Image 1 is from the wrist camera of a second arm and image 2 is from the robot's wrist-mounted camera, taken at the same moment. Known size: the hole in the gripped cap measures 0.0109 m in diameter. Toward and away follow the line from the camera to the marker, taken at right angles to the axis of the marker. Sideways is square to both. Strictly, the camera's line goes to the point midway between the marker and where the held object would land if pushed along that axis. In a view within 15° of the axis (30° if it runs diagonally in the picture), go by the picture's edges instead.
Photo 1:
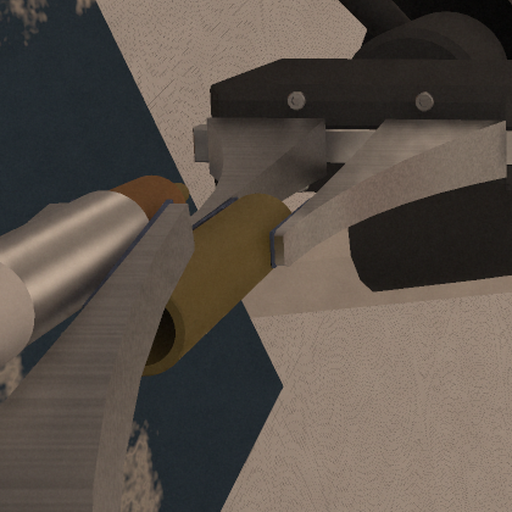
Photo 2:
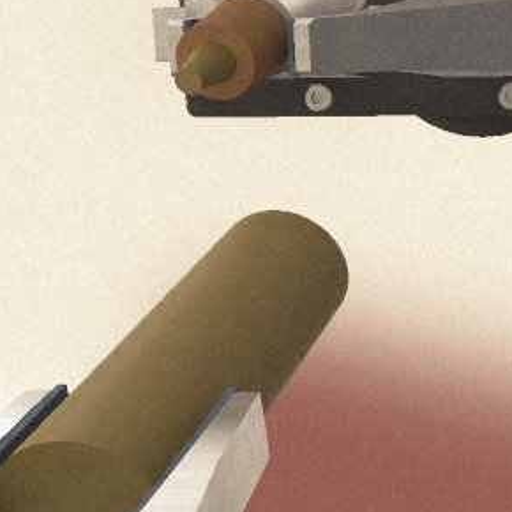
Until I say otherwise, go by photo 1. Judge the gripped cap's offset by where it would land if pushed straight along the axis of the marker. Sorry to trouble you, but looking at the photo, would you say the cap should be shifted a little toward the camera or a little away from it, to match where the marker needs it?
toward

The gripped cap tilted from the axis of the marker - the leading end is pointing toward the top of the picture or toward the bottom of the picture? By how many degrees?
0 degrees
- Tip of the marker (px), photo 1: (179, 192)
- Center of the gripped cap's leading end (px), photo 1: (138, 330)
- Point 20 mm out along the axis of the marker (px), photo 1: (235, 159)
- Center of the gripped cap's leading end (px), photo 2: (284, 269)
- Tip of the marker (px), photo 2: (188, 81)
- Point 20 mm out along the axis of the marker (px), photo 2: (101, 145)
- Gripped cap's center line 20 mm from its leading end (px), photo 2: (214, 355)
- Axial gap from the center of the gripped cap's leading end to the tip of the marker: 2 mm
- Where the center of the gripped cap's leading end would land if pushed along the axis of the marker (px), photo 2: (289, 263)
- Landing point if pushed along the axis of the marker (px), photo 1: (131, 335)
